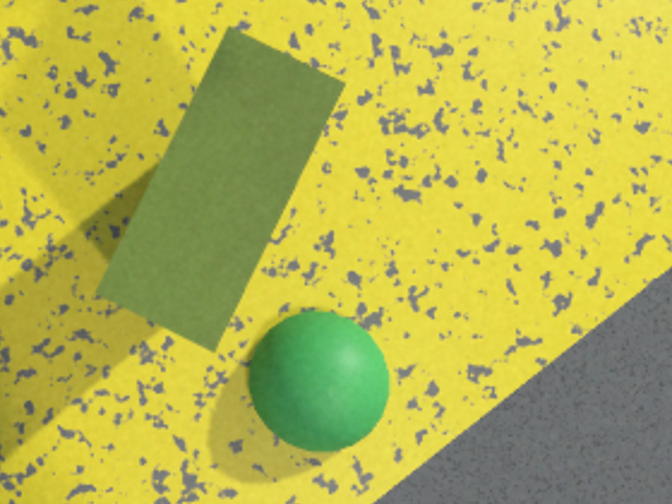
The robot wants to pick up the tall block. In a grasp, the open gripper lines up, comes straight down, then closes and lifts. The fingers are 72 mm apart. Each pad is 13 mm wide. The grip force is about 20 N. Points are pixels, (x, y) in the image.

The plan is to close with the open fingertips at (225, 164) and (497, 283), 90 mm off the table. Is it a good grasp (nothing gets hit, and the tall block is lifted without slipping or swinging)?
No.
